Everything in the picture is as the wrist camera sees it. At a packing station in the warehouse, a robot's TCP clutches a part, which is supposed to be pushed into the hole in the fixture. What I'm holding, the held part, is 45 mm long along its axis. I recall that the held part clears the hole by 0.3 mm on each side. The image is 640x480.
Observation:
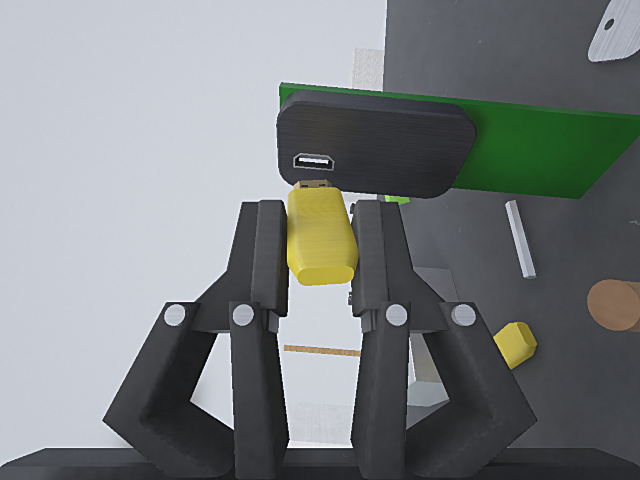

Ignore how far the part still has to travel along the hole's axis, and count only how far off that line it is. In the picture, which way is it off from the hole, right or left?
right
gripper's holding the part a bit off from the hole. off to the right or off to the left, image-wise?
to the right
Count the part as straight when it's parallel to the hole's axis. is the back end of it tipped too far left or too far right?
right
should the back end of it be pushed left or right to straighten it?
left
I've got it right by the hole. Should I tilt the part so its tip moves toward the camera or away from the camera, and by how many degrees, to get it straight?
Tip toward the camera, 8°
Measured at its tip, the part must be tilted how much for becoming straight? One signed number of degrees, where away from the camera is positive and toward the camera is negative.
-8°
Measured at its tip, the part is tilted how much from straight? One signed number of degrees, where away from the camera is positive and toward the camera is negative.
+8°
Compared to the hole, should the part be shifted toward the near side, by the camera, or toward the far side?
Toward the near side, 2.3 mm.
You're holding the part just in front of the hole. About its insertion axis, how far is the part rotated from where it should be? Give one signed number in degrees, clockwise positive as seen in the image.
-4°
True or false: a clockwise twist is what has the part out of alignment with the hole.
False
